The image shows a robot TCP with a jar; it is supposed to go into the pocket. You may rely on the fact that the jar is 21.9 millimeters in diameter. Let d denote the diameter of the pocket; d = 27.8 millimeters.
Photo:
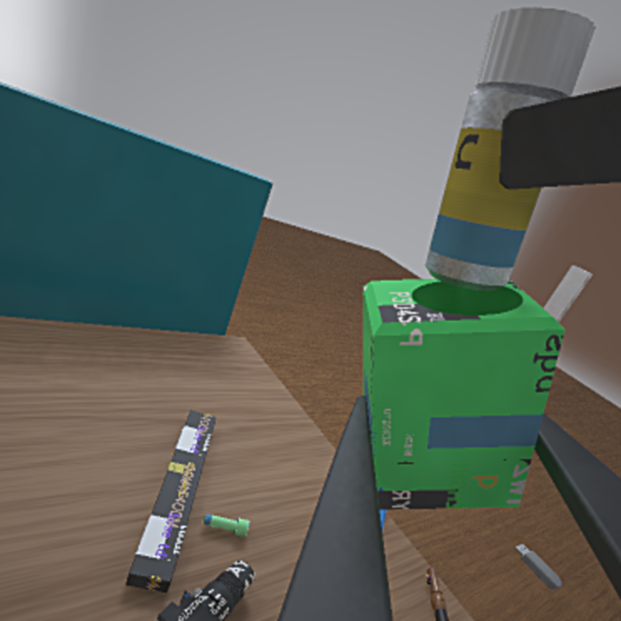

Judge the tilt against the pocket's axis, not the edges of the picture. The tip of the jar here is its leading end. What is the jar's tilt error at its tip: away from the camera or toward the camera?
The tip is off by 6° toward the camera.
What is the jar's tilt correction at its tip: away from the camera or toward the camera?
The tip needs 6° away from the camera.
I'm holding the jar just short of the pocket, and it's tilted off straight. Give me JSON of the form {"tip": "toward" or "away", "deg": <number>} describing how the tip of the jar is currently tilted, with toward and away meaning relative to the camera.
{"tip": "toward", "deg": 6}
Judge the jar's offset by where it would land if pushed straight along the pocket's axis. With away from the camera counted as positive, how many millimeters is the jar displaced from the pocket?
6 mm
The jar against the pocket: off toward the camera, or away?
away
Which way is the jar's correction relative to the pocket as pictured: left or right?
Right
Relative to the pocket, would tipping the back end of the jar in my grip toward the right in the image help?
No
